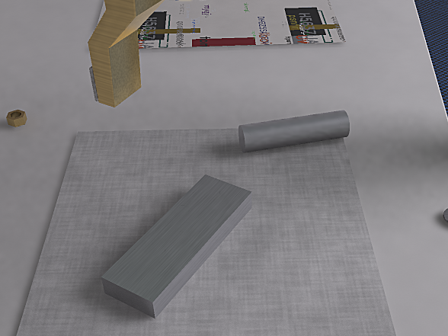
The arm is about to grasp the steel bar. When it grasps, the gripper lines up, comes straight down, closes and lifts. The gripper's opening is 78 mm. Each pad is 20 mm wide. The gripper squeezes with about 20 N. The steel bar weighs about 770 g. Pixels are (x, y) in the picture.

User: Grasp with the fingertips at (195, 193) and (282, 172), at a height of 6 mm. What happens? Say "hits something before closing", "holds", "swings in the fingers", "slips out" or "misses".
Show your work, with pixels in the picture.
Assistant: Way in: a finger hits the steel bar at (196, 190).
Answer: hits something before closing
